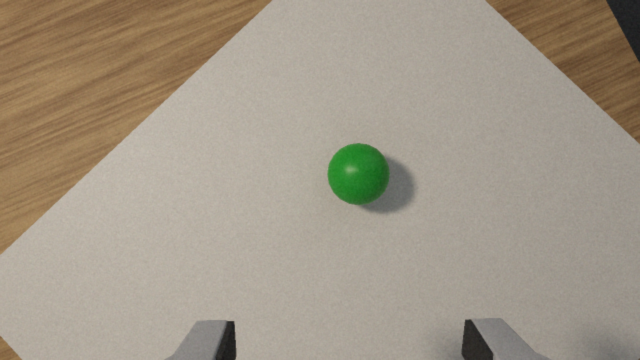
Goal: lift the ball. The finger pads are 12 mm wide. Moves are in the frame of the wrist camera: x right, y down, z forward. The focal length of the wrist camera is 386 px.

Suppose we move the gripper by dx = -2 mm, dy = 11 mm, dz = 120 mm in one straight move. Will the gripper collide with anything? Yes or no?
No
